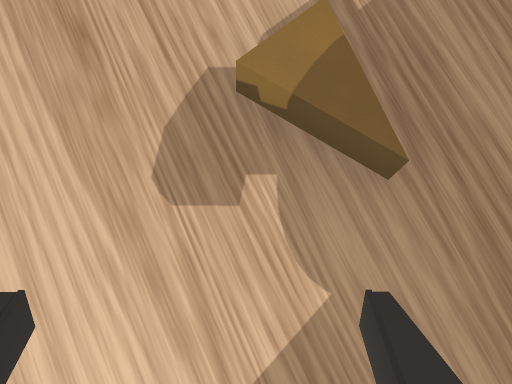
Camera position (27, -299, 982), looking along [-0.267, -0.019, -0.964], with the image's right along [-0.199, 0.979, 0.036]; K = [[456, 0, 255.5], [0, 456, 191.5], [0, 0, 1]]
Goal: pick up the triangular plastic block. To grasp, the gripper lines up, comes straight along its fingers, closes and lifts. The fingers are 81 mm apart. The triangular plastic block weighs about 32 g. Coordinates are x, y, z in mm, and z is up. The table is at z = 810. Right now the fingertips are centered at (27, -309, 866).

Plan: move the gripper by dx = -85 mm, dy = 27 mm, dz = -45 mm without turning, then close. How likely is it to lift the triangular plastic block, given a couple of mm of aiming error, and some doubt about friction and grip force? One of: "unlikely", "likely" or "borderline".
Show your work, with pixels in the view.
Open fingertips: (223, 103) and (429, 105)
Their height above the table: 11 mm
Way in: clear.
The fingers overlap it by 24 mm from their tips.
Width at the pads: 35 mm
Once gripped, the pads press on it about 20° from head-on.
Weight: about 32 g
Center of mass: (316, 85)
The pads can hold that.
Answer: likely
